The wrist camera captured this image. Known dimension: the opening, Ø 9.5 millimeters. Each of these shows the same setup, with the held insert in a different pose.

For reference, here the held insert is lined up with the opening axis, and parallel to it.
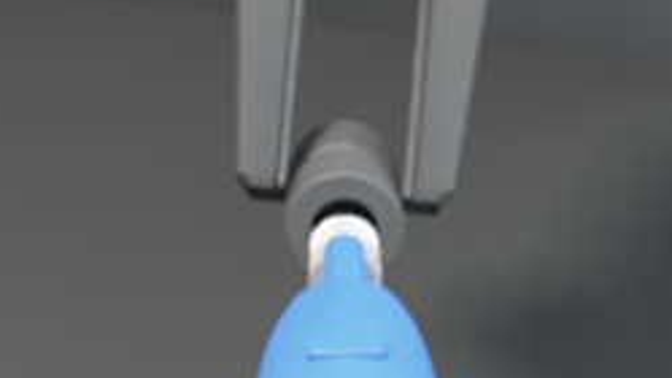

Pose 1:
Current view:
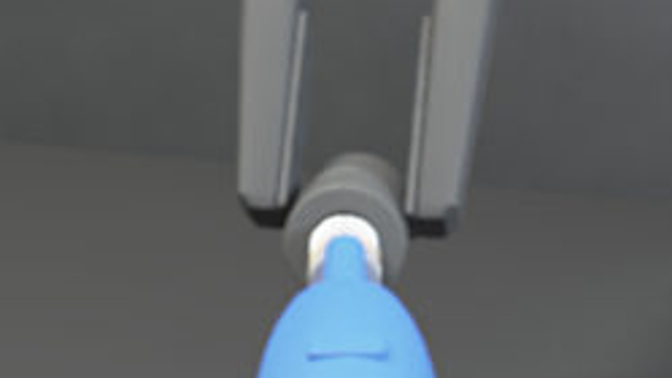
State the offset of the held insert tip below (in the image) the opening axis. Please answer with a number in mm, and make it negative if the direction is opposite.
-0.1

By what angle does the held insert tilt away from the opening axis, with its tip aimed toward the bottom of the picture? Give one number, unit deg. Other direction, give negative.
-8

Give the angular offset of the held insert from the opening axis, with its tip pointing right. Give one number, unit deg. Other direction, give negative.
-5
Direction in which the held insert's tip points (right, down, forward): [-0.01, -0.52, 0.86]

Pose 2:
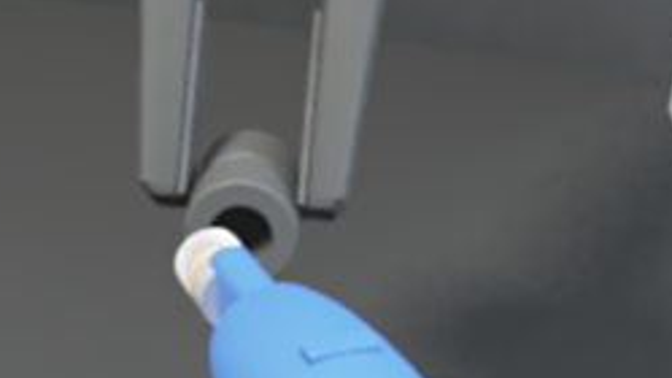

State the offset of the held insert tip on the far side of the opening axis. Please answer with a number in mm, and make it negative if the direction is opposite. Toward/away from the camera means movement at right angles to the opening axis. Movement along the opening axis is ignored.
-2.8

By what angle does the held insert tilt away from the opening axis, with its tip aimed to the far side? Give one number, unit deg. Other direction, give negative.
+6

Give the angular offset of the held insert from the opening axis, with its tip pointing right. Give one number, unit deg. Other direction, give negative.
-20
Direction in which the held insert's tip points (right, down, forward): [-0.36, -0.47, 0.80]

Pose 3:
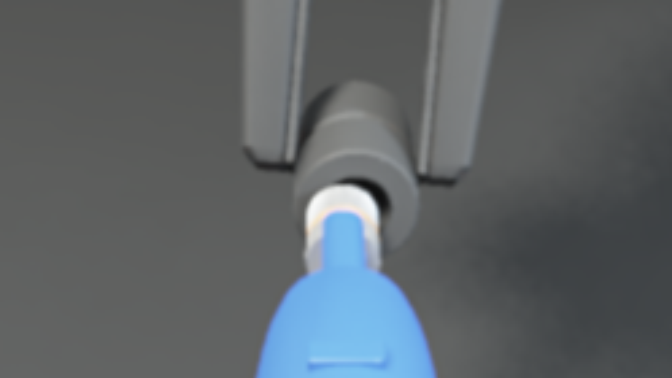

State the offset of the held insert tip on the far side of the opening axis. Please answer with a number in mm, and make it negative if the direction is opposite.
+0.6

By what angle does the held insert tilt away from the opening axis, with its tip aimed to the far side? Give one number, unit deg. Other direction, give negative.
0

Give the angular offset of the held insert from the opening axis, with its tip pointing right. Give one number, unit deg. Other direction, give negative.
0
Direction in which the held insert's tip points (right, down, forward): [-0.01, -0.60, 0.80]

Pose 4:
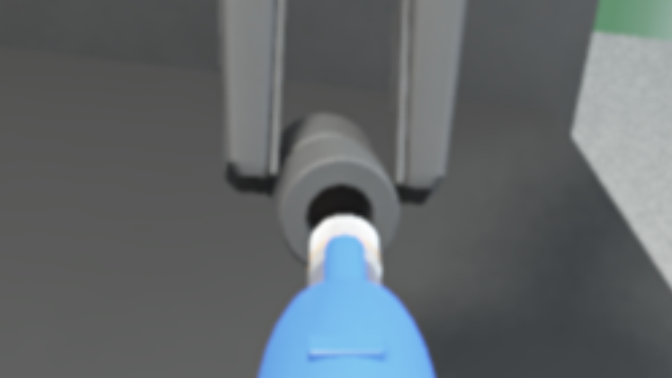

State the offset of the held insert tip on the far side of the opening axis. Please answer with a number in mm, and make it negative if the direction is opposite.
+2.1

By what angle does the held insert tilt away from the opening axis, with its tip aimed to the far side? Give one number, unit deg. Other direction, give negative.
0

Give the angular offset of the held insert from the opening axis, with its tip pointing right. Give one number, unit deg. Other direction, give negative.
+7
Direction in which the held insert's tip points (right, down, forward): [-0.01, -0.52, 0.86]

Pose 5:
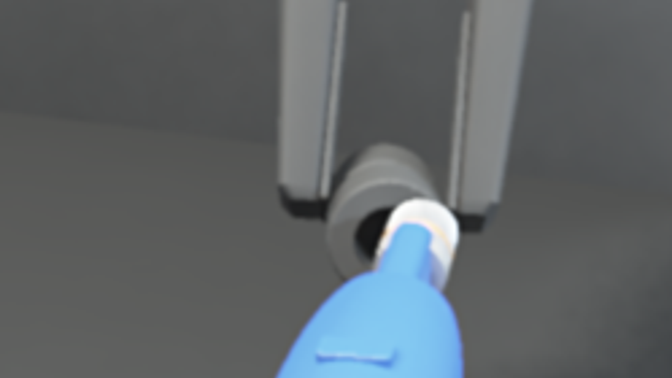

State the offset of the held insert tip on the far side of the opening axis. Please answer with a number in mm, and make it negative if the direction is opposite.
-1.3

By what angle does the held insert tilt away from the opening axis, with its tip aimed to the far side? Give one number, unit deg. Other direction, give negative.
-8

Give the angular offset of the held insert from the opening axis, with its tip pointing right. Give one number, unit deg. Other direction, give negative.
+13
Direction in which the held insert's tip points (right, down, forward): [0.19, -0.56, 0.81]
